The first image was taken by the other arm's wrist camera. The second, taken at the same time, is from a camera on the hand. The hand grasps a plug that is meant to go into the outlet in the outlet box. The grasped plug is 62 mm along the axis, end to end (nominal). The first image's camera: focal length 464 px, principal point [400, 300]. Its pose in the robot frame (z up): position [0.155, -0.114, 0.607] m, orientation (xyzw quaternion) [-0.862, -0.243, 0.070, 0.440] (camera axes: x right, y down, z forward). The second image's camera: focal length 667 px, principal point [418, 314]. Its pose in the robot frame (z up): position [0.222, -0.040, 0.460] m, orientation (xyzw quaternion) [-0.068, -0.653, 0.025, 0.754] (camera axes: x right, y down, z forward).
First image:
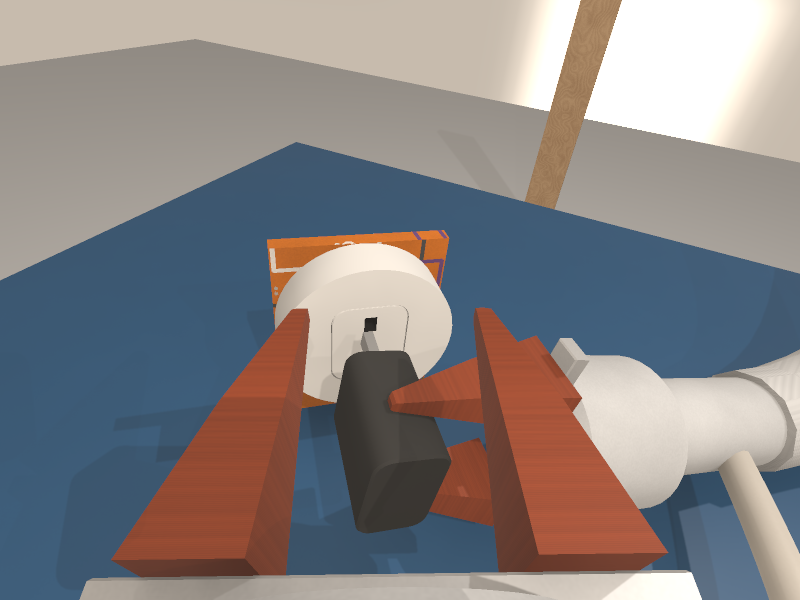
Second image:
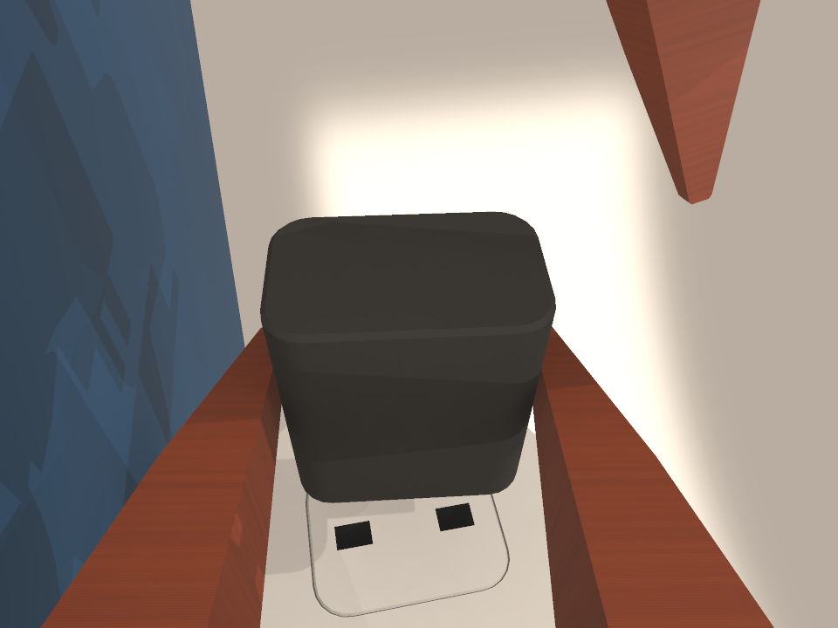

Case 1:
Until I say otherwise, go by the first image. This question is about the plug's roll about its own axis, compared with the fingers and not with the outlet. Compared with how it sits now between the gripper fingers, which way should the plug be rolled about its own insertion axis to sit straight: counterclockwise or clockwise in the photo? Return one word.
clockwise

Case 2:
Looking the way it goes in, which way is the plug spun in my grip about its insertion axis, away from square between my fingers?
Counterclockwise

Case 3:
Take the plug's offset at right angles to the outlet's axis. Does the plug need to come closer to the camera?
No.

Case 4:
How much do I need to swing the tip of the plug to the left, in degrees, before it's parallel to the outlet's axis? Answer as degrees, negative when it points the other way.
0

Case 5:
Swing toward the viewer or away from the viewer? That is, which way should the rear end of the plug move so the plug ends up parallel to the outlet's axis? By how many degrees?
0°

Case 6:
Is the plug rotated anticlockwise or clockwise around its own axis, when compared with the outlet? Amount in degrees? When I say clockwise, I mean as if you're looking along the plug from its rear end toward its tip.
Clockwise, 7°

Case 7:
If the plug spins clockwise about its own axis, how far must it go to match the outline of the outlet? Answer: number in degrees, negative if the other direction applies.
-7

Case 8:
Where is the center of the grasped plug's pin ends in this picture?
[361, 357]

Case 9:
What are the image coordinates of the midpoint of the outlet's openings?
[369, 344]

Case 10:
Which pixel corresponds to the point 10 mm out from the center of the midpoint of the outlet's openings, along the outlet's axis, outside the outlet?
[374, 360]

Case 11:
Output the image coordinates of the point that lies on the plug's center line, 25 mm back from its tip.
[375, 404]

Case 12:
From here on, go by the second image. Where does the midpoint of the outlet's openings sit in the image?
[404, 526]

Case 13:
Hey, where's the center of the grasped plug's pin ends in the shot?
[407, 483]

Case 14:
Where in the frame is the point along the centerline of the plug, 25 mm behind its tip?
[407, 416]

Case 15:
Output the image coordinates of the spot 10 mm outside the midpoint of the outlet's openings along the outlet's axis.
[404, 504]

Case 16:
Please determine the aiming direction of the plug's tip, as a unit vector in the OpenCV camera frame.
[-0.01, 0.67, 0.74]

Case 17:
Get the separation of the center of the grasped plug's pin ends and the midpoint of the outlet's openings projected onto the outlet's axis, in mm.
8.8 mm

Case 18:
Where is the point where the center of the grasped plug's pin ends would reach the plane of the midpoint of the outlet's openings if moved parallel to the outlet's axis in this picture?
[407, 502]

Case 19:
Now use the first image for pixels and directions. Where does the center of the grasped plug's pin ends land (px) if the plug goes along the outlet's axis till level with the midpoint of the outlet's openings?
[357, 342]
